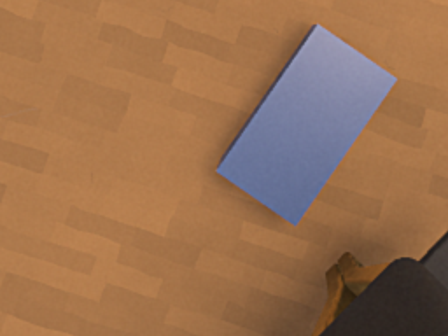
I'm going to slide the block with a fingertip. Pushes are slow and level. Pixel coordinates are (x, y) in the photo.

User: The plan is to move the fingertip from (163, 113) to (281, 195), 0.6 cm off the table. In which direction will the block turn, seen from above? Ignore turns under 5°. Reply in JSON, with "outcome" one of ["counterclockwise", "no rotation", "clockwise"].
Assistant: {"outcome": "counterclockwise"}
